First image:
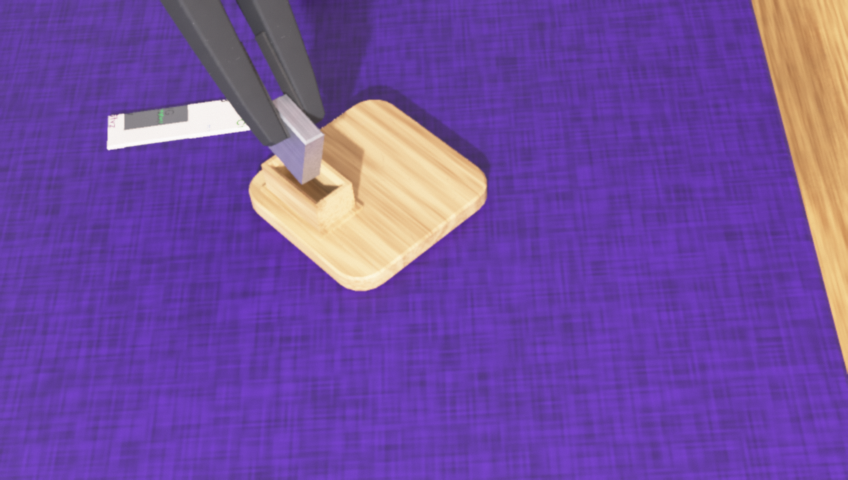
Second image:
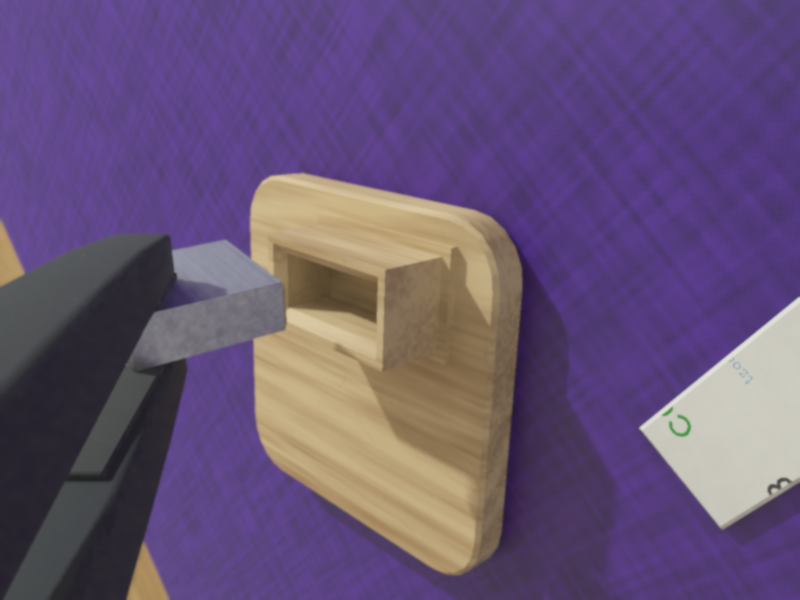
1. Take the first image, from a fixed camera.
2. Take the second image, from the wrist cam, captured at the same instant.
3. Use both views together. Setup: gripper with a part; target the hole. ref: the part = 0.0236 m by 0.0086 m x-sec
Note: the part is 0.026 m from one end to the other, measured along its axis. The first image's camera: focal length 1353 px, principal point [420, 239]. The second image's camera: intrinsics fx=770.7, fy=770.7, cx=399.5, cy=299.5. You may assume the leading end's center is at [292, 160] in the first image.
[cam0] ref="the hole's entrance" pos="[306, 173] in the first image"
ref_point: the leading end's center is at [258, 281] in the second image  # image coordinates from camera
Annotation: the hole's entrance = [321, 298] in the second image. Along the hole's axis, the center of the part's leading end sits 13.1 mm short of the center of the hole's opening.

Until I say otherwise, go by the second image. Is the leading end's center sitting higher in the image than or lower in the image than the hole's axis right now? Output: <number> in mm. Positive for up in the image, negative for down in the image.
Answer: +5.5

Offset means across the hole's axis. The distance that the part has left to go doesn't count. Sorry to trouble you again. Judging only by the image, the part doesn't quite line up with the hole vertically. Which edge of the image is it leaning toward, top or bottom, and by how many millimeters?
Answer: Top, 5.5 mm

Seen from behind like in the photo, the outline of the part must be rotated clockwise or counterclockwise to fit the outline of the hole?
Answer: counterclockwise

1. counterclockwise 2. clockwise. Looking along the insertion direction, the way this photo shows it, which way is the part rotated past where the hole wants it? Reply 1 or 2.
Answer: 2

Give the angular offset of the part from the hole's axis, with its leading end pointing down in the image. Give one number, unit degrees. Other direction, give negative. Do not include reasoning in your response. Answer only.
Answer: -1

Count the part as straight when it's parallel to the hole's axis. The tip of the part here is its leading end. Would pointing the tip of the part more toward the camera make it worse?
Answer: Yes

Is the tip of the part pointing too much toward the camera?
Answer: Yes

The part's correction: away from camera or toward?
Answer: Away from the camera.

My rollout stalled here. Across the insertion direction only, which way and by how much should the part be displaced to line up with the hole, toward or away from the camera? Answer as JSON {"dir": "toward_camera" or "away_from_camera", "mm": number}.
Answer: {"dir": "away_from_camera", "mm": 0.8}
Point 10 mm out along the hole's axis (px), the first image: [302, 156]
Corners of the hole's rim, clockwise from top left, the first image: [274, 164], [295, 149], [338, 183], [316, 199]
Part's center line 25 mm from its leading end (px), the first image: [295, 118]
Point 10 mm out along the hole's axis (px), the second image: [277, 309]
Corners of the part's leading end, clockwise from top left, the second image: [231, 244], [284, 283], [287, 322], [235, 279]
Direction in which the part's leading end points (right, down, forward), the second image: [0.84, -0.23, 0.50]
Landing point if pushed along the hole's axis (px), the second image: [317, 268]
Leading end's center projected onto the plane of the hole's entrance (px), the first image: [297, 182]

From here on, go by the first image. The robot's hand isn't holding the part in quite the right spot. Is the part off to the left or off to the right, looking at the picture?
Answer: It's off to the left.

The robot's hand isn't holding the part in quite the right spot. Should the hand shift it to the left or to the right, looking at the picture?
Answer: It should shift it to the right.

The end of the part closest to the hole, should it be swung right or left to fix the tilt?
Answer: It should be swung right.

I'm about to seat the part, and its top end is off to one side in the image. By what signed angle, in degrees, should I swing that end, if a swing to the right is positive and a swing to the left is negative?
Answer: -10°
